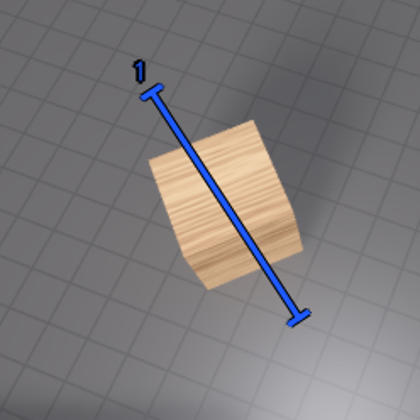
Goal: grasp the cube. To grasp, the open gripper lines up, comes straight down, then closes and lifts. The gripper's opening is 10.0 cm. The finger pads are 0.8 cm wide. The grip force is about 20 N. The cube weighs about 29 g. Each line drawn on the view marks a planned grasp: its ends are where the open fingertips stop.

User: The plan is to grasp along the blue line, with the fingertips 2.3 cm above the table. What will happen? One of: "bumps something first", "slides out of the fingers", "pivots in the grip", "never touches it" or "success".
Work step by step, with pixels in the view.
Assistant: Open fingertips: (151, 92) and (298, 317)
Way in: clear.
The fingers overlap it by 1.4 cm from their tips.
Width at the pads: 3.8 cm
Once gripped, the pads press on it about 10° from head-on.
Weight: about 29 g
Center of mass: (229, 207), 0.1 cm horizontally from the middle of where it's gripped
The pads can hold that.
Answer: success
